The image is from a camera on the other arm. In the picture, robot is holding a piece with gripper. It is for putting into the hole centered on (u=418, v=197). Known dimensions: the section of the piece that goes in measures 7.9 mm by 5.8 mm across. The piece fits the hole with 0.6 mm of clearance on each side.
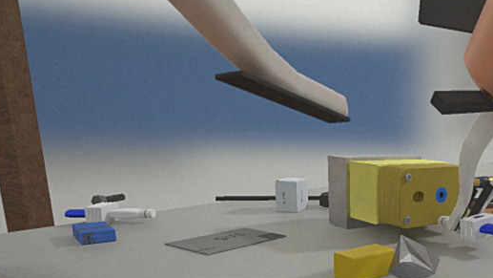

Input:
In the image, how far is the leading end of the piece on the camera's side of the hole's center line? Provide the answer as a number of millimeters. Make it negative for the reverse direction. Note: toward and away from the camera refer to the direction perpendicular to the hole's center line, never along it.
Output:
-21.9
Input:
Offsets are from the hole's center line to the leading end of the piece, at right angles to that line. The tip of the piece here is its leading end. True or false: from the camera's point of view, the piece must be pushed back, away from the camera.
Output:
False
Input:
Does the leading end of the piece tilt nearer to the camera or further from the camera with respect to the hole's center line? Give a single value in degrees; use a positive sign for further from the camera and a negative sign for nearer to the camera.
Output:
1
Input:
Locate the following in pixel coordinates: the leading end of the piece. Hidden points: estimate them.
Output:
[442, 220]
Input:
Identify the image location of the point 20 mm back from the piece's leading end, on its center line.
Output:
[464, 224]
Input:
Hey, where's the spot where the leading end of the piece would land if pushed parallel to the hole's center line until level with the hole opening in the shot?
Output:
[439, 219]
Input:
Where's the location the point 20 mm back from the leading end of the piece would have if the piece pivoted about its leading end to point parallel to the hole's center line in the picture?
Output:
[464, 225]
